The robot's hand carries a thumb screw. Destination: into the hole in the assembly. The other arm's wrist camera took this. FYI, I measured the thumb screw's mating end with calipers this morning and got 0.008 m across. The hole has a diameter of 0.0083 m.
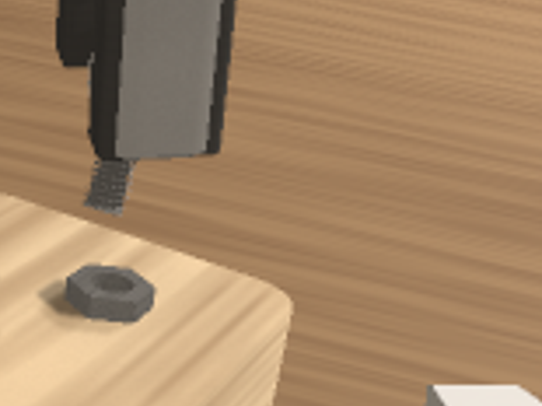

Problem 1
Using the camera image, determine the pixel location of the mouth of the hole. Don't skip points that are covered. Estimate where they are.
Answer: (111, 282)
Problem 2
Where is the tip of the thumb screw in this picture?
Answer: (102, 209)
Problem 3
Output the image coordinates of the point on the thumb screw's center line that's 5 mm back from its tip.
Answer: (109, 183)
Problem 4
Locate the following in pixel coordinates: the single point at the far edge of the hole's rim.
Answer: (113, 273)
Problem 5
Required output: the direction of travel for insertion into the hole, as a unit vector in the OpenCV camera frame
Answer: [-0.12, 0.93, 0.34]
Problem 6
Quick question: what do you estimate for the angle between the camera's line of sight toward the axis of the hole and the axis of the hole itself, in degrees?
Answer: 65 degrees
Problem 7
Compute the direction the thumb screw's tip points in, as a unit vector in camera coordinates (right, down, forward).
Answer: [-0.27, 0.96, 0.07]
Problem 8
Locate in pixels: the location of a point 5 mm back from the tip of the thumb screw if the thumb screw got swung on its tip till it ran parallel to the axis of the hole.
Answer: (106, 184)
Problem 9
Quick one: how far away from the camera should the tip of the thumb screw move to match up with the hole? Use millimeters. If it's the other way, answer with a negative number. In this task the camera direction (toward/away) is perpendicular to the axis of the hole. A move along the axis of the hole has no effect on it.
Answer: -2.1
